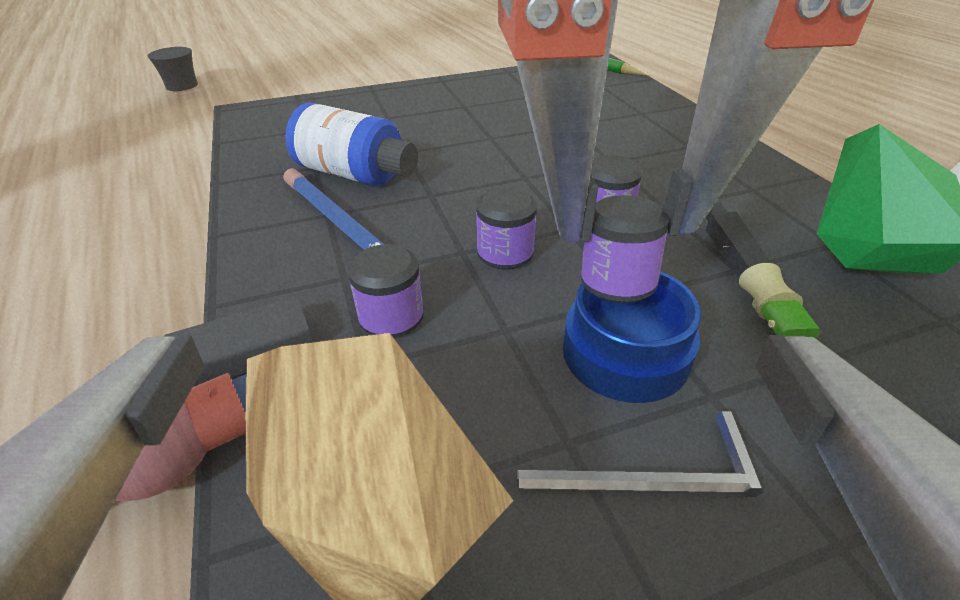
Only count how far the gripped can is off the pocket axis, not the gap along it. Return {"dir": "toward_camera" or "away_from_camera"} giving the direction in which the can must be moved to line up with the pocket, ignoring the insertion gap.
{"dir": "toward_camera"}
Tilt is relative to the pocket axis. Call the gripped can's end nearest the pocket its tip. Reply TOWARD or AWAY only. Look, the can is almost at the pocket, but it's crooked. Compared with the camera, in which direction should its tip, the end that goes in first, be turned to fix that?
AWAY
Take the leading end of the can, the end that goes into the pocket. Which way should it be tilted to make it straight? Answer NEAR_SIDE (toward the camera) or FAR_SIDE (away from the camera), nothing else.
FAR_SIDE
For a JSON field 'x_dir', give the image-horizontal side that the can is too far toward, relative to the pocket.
left
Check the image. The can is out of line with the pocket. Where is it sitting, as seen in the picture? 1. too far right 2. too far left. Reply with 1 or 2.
2
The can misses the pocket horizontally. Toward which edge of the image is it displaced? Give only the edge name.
left
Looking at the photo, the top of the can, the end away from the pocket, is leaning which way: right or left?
left
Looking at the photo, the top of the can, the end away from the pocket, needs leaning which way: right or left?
right
